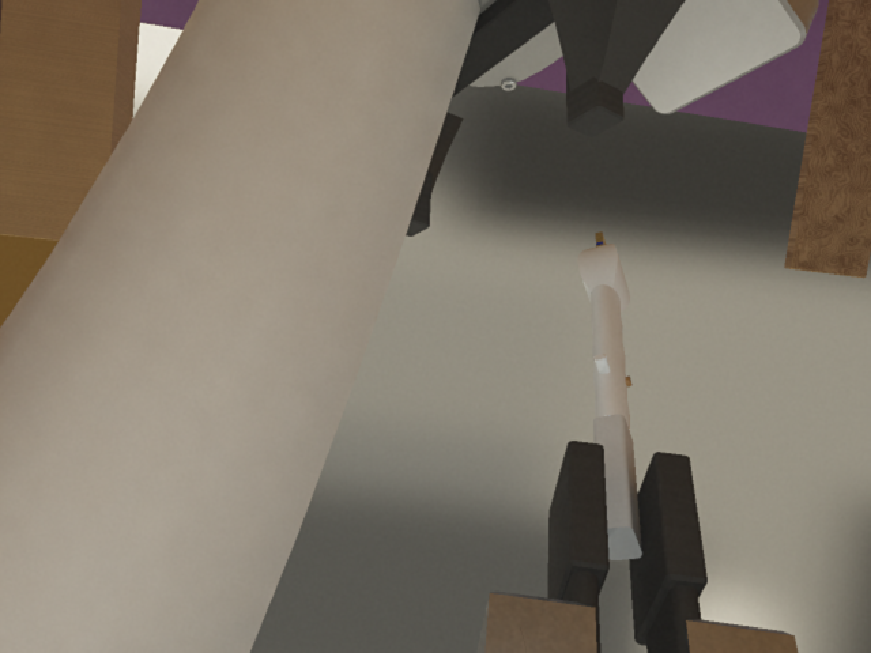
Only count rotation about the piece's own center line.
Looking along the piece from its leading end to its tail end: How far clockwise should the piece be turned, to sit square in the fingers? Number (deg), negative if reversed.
-25

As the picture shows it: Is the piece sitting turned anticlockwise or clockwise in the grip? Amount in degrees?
Anticlockwise, 25 degrees

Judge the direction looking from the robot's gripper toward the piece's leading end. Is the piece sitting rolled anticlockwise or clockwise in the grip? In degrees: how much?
Anticlockwise, 25 degrees

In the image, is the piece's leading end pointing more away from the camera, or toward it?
Away
